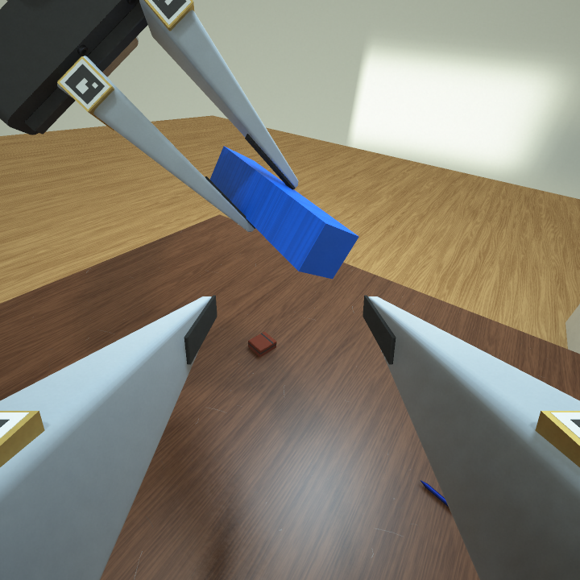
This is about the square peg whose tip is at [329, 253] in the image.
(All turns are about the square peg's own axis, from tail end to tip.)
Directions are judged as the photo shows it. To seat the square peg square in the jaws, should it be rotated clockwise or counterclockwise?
Clockwise
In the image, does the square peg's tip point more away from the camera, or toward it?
Toward
